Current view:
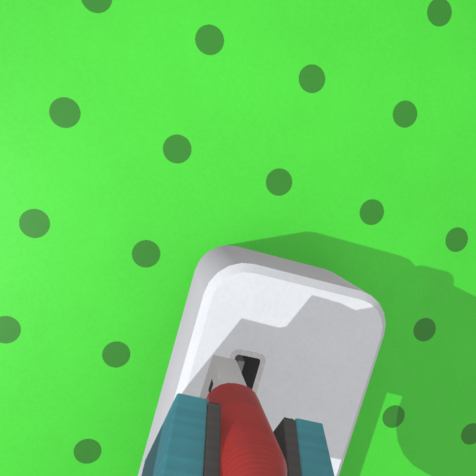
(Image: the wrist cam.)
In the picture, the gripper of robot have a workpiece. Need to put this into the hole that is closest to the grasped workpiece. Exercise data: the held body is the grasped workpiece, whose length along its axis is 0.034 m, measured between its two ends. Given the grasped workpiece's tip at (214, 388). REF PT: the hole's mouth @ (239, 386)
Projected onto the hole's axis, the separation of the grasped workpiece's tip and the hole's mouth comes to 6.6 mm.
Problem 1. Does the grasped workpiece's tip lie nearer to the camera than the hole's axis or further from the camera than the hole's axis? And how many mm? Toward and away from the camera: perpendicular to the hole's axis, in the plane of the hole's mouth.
5.0 mm nearer

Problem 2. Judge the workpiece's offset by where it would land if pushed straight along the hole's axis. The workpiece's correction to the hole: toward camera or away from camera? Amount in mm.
Away from camera, 5.0 mm.

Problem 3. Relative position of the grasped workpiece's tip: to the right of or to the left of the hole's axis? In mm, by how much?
4.5 mm left

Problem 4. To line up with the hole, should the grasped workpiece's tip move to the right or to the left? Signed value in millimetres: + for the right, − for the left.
4.5

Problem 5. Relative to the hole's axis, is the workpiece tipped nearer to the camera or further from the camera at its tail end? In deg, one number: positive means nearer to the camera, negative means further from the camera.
0

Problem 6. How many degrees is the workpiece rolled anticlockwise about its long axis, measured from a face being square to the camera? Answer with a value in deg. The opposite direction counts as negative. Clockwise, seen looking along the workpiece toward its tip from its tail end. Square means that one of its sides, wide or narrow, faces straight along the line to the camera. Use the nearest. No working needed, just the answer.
-31
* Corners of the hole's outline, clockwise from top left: (236, 354), (261, 359), (243, 418), (218, 414)
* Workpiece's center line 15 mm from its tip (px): (227, 436)
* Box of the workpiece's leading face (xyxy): [192, 353, 236, 421]
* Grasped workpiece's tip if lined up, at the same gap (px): (246, 403)
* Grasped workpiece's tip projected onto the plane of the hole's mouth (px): (210, 372)
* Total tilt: 0 deg
